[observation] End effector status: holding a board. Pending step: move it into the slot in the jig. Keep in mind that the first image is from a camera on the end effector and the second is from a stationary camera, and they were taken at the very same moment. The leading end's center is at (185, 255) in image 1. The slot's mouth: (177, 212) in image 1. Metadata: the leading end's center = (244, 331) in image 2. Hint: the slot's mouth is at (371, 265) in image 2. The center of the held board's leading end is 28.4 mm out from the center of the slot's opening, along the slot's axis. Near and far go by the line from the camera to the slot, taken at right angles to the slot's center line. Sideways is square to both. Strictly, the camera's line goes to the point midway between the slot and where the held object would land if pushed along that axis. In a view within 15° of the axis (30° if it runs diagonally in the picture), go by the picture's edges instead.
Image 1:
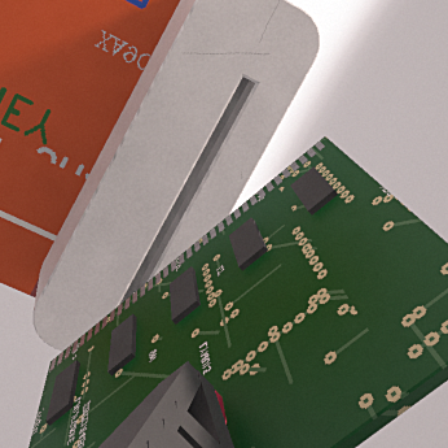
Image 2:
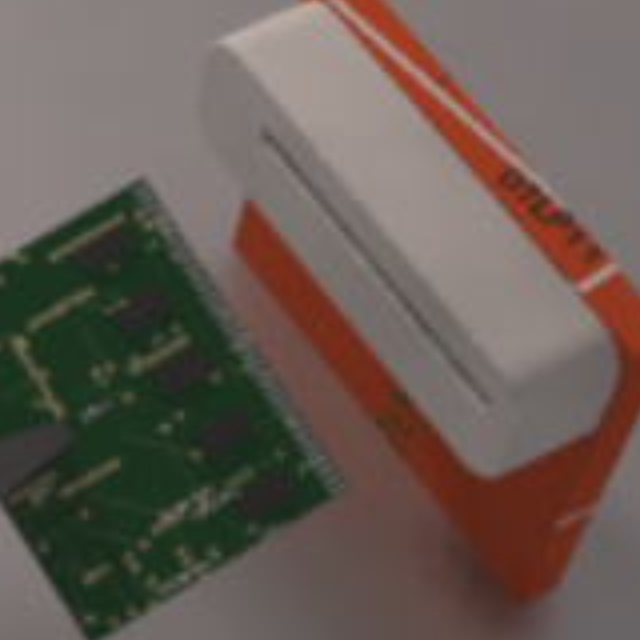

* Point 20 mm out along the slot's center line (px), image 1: (192, 246)
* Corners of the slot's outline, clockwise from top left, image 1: (243, 77), (256, 83), (115, 341), (103, 335)
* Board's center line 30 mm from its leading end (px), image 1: (197, 348)
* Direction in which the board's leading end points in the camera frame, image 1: [0.00, -0.19, 0.98]
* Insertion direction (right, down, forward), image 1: [-0.10, -0.16, 0.98]
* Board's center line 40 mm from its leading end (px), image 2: (75, 432)
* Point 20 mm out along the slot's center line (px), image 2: (285, 305)
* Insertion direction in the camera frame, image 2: [0.89, -0.38, 0.24]
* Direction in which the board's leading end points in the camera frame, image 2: [0.85, -0.48, 0.22]
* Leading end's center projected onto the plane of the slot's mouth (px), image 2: (366, 275)
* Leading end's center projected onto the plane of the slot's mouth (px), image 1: (166, 205)

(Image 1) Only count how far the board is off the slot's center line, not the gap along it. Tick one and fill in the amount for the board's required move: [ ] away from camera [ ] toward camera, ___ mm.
Away from camera, 2.8 mm

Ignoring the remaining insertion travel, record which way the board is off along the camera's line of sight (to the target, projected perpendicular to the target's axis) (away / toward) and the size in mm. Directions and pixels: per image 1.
Toward, 2.8 mm

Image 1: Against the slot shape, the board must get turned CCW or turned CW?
CCW

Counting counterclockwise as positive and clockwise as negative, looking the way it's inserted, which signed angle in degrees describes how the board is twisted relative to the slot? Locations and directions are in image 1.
-20°

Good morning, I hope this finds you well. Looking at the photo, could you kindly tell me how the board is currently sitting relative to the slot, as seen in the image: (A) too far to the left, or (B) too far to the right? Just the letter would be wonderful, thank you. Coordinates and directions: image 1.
A

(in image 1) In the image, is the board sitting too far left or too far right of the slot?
Left

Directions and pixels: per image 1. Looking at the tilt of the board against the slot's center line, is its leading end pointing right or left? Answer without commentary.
Right

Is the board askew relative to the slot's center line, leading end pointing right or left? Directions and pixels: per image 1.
Right
